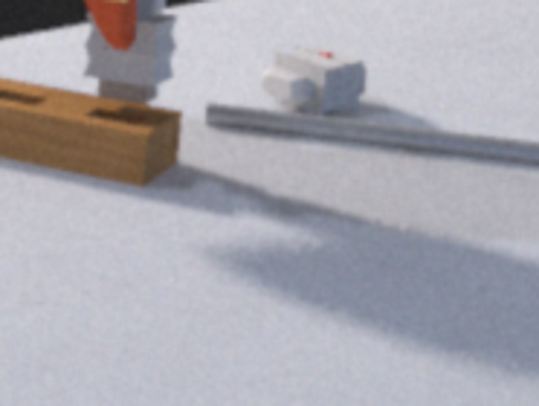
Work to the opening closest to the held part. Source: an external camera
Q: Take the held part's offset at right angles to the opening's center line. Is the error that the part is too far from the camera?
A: Yes
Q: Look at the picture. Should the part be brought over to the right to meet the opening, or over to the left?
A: left
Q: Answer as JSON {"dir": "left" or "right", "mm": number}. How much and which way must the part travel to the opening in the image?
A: {"dir": "left", "mm": 3.1}
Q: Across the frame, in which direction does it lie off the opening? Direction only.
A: right
